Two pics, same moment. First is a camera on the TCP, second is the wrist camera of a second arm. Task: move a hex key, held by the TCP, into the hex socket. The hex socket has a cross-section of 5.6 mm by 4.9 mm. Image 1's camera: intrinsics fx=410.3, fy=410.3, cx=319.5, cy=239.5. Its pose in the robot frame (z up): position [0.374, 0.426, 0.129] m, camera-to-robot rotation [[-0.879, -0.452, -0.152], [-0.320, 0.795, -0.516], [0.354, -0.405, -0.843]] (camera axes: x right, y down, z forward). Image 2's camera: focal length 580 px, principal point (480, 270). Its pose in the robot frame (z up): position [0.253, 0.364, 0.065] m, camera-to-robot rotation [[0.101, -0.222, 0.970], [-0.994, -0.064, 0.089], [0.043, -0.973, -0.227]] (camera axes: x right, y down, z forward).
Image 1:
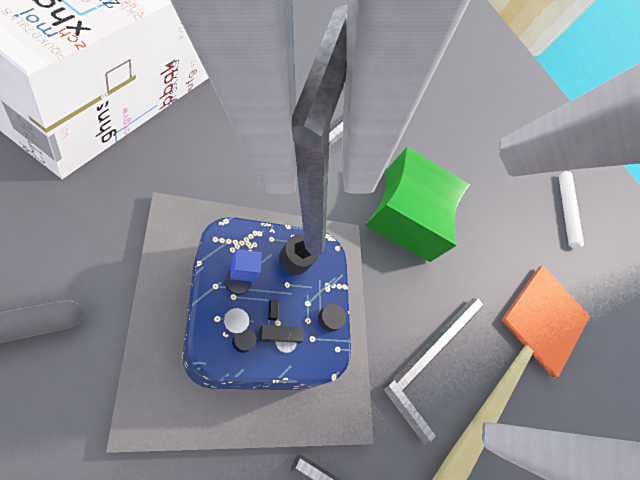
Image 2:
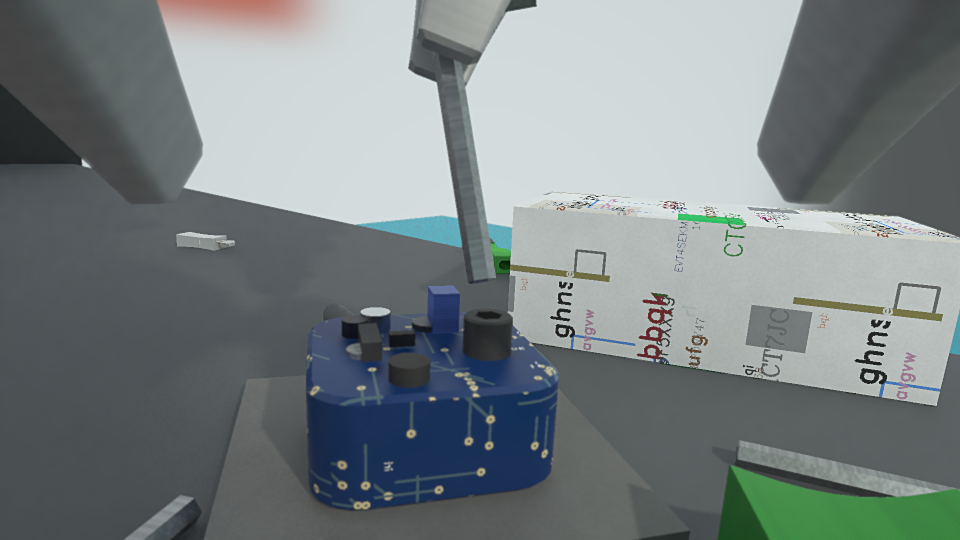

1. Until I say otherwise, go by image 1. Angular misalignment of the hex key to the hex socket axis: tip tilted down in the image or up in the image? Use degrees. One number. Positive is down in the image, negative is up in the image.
-6

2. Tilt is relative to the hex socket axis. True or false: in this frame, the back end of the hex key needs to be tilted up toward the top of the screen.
True

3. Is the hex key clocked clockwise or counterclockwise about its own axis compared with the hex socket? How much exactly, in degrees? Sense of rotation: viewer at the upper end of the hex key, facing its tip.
clockwise, 17°

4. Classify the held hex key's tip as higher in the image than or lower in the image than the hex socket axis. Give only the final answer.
lower

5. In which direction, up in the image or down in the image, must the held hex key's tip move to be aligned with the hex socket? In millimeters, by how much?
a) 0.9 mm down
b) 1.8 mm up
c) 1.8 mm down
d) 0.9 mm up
b

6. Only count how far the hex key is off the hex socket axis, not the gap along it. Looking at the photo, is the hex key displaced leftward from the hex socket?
No

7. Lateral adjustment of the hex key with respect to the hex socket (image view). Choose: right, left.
Left
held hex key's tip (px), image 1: (315, 246)
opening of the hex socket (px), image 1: (302, 249)
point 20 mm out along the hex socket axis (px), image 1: (330, 216)
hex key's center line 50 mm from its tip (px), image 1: (311, 137)
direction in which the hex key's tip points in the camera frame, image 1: [0.00, 0.33, 0.94]
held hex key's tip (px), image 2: (482, 281)
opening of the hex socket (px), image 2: (488, 315)
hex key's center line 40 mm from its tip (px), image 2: (449, 78)
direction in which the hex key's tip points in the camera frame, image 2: [0.16, 0.98, -0.09]
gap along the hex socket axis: 6.9 mm
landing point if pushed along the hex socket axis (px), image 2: (480, 317)
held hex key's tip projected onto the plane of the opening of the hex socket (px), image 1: (306, 256)
